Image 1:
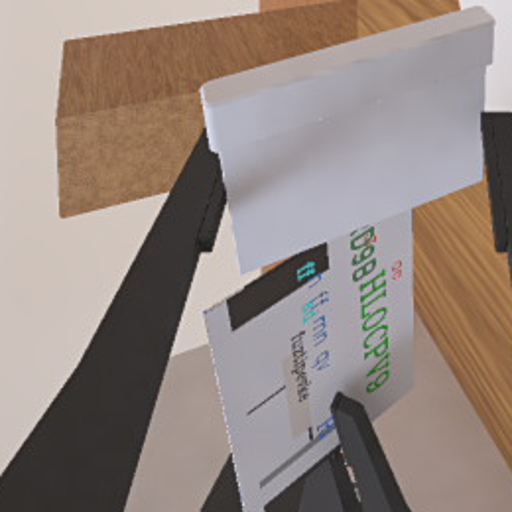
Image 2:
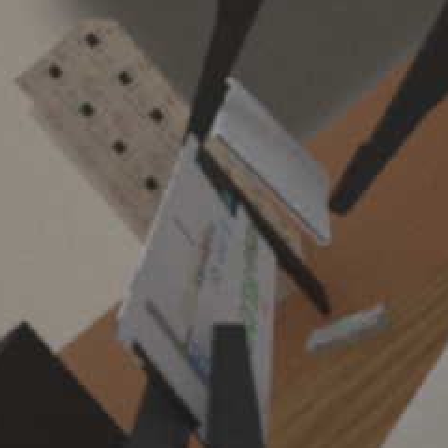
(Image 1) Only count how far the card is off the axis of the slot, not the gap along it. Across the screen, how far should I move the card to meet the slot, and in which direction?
12 mm to the right

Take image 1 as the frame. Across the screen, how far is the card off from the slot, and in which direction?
12 mm to the left

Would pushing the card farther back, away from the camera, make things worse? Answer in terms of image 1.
Yes
